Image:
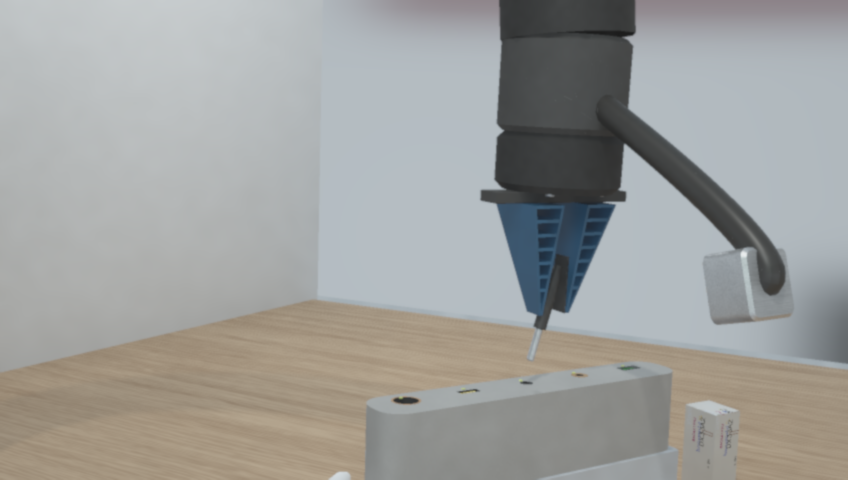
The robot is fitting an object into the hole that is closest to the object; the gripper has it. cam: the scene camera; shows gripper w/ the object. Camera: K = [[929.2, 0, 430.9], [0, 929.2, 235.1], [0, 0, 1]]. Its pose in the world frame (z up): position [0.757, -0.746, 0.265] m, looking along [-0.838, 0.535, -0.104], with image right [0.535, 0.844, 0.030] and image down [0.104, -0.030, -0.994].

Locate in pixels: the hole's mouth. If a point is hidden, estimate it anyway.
[526, 382]
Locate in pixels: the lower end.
[529, 360]
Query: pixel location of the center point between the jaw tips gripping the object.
[547, 312]
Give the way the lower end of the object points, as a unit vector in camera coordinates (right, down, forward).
[-0.30, 0.94, -0.13]
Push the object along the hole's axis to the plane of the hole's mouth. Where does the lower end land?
[528, 383]
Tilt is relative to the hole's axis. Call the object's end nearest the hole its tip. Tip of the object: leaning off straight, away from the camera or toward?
Toward
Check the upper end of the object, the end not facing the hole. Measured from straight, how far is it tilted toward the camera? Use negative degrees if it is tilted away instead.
-15°
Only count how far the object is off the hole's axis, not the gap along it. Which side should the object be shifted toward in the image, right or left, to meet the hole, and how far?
Left, 1 mm
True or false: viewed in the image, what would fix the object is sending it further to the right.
False
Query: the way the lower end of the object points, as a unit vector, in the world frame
[0.04, -0.35, -0.94]
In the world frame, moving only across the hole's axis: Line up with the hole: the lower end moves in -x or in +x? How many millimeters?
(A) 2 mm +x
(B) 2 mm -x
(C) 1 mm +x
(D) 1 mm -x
B
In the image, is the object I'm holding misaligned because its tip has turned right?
No
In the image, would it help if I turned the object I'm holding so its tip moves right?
Yes
